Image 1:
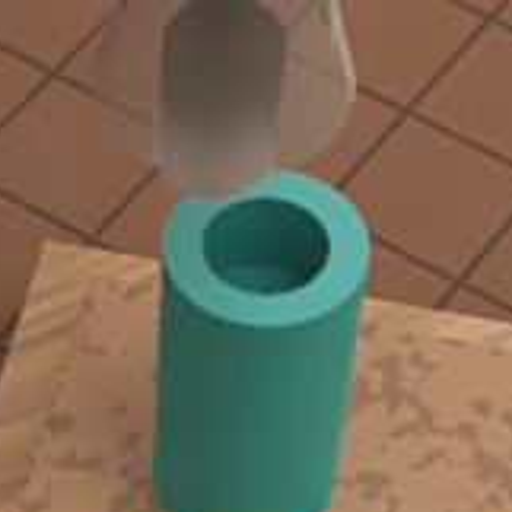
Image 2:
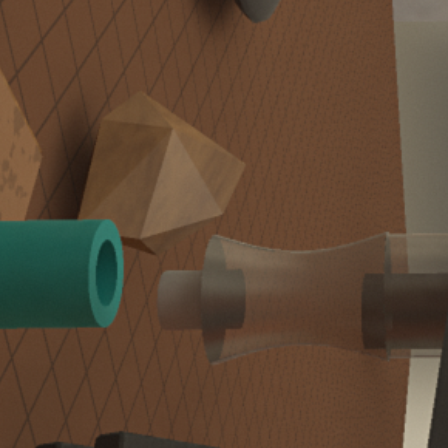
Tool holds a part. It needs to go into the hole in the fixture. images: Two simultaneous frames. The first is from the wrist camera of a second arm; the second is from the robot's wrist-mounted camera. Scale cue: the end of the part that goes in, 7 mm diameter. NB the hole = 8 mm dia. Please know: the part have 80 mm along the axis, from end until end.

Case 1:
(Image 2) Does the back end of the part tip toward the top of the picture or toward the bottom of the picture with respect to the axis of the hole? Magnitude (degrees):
0 degrees
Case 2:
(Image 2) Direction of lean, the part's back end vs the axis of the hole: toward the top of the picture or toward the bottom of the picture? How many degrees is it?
0 degrees
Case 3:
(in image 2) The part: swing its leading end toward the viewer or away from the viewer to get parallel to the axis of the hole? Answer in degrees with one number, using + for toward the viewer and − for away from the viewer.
-1
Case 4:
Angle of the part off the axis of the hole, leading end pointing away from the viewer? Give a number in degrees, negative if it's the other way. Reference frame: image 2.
-1
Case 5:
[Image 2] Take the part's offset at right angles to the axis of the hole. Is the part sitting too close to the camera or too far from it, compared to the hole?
Too close
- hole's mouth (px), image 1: [265, 245]
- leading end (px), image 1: [214, 157]
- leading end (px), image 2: [164, 300]
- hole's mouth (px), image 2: [106, 273]
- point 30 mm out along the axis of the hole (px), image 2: [358, 269]
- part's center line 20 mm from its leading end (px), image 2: [334, 297]
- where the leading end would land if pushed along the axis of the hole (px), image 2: [102, 301]
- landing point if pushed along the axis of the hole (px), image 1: [208, 244]
